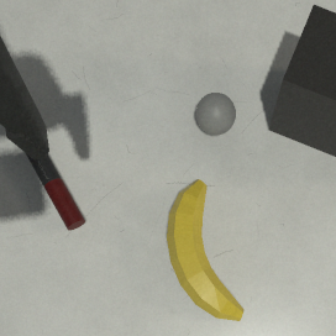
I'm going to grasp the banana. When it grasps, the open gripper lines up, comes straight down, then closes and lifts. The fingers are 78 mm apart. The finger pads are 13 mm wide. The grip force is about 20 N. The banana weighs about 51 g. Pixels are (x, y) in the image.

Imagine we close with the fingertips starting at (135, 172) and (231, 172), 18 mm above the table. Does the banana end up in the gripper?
No.
